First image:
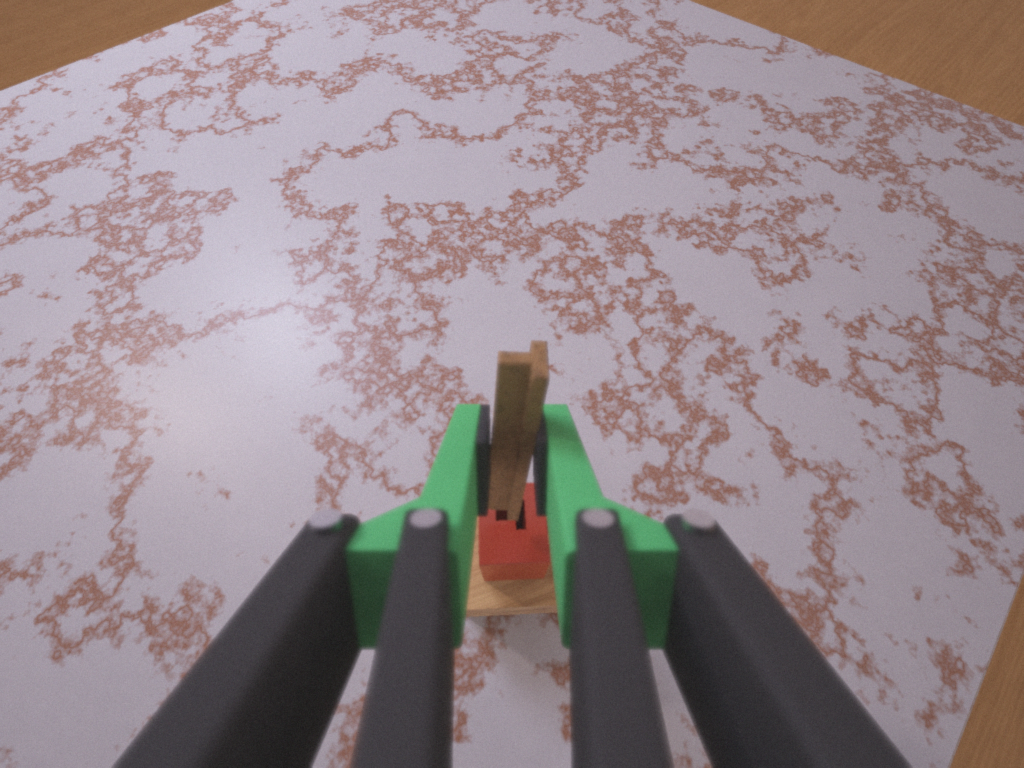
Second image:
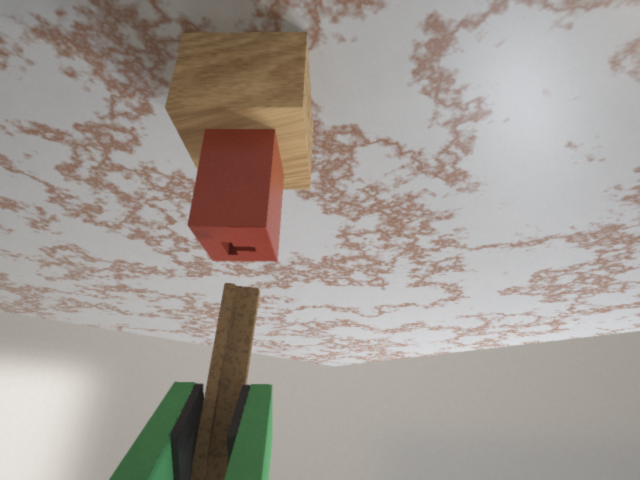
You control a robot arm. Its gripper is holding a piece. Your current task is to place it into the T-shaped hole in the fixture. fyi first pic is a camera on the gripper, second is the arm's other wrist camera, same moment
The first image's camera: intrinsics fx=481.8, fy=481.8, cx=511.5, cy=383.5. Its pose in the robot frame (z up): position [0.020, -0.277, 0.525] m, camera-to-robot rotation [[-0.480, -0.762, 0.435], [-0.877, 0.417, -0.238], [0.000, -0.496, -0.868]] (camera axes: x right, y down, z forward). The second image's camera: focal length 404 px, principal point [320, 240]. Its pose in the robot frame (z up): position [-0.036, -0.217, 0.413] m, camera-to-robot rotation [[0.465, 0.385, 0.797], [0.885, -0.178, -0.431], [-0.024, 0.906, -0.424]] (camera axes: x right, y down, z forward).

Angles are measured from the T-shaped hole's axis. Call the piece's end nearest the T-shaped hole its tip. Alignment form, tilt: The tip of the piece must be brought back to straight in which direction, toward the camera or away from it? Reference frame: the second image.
The tip must be brought back 8° away from the camera.
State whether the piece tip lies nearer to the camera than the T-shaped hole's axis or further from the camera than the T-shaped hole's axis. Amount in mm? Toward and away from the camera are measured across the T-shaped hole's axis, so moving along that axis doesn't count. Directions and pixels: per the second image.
1 mm nearer
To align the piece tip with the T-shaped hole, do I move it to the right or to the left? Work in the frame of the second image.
Left
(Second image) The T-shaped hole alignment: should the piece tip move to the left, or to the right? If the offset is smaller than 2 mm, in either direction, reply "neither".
Left
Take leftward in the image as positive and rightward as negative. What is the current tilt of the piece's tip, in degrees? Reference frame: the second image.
-3°
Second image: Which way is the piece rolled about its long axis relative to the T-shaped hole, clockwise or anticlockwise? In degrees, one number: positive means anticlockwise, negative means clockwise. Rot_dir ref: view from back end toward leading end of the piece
-3
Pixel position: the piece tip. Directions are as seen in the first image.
[501, 505]
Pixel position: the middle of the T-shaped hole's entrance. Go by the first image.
[510, 514]
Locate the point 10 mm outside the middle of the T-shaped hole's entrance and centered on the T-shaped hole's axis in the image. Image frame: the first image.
[510, 506]
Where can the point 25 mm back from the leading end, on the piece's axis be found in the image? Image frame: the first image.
[507, 468]
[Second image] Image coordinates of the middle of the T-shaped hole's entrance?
[240, 248]
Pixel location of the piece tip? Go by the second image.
[243, 287]
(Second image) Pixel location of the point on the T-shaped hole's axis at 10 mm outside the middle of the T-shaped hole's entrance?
[236, 277]
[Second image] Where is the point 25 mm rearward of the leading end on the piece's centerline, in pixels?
[230, 371]
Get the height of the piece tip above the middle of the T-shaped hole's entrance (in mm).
13
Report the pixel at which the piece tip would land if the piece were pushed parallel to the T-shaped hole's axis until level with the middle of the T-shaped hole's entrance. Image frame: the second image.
[248, 248]
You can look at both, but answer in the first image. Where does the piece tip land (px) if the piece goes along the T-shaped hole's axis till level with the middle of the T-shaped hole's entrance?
[502, 516]
